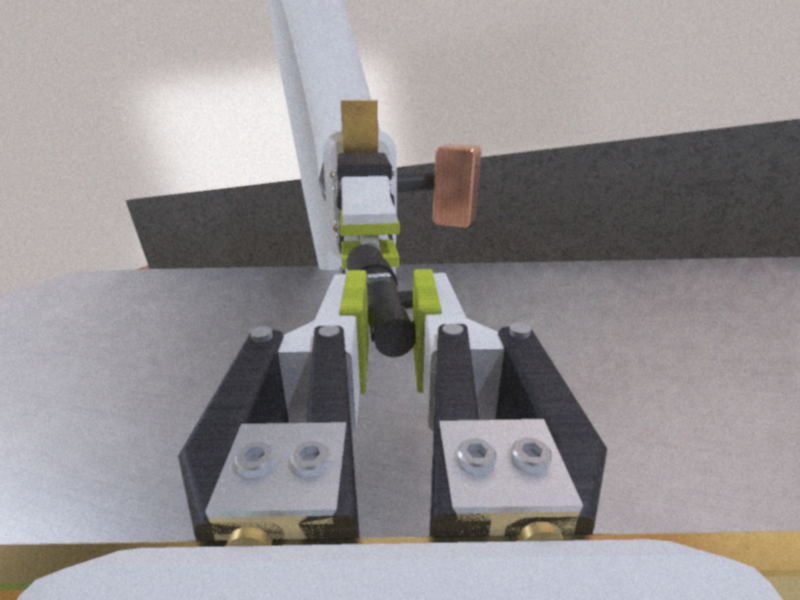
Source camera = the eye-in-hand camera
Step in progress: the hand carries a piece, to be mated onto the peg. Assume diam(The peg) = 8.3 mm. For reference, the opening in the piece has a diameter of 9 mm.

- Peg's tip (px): (371, 251)
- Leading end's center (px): (365, 262)
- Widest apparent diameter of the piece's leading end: 37 px
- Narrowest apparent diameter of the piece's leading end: 35 px
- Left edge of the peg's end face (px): (362, 252)
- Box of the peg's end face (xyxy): [362, 242, 380, 260]
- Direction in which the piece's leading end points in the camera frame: [-0.18, -0.39, 0.91]
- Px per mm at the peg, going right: 2.3
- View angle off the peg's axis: 20 degrees
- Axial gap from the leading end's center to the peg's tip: 8.8 mm
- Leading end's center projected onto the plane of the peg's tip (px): (364, 255)

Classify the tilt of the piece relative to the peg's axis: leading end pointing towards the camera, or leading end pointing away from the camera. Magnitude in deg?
Away, 2 degrees

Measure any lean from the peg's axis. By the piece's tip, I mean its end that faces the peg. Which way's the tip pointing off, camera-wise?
Away from the camera.

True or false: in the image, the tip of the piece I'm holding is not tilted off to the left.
False

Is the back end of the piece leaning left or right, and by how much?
Right, 5°
